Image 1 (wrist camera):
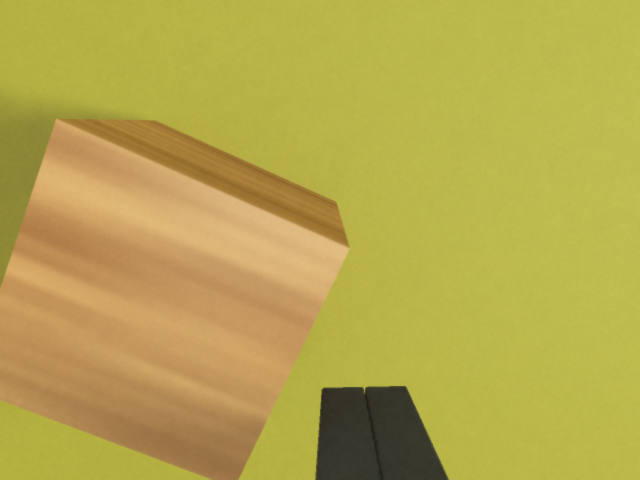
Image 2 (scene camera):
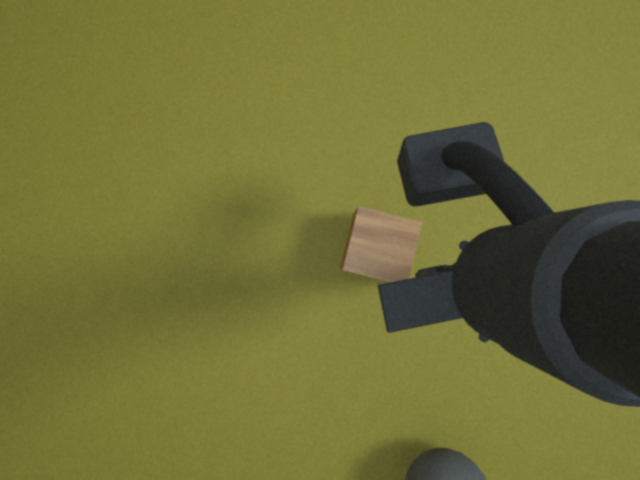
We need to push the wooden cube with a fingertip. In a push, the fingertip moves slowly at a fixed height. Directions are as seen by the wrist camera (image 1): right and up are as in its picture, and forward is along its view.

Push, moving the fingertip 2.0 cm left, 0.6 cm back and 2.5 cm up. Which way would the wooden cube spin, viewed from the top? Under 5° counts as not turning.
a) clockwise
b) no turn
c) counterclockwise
c

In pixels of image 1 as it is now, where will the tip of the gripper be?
(271, 294)

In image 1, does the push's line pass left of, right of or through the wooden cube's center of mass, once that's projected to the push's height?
Right of it
